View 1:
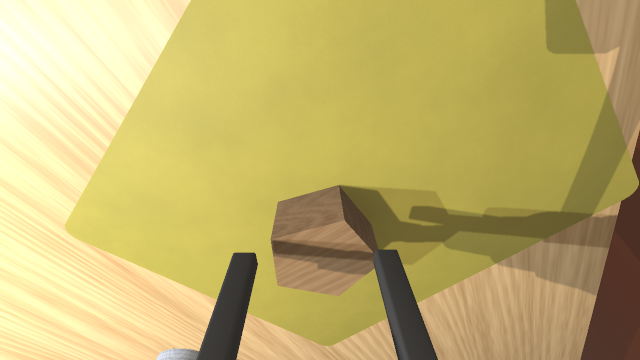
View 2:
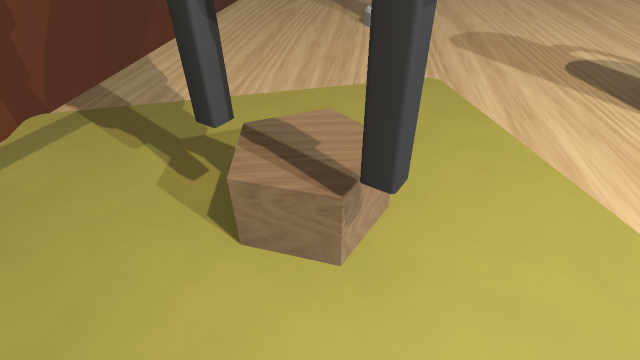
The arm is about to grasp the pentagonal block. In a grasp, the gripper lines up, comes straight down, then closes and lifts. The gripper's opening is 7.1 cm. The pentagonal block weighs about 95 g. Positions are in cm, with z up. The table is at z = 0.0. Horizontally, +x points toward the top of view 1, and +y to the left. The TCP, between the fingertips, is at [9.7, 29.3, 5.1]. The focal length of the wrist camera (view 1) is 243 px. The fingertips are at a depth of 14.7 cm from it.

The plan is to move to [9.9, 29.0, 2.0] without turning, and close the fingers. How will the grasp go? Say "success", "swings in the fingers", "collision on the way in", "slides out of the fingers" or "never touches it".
success
